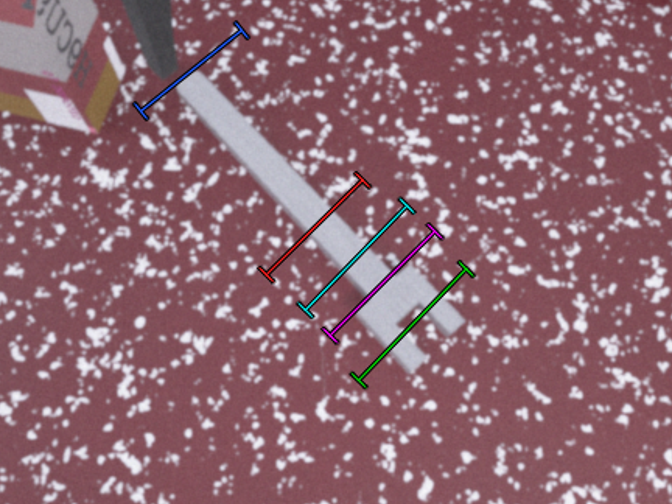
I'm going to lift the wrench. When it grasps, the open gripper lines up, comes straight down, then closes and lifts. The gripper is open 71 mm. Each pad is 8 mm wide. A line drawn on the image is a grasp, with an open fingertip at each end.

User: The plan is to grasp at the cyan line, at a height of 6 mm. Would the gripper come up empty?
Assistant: No.
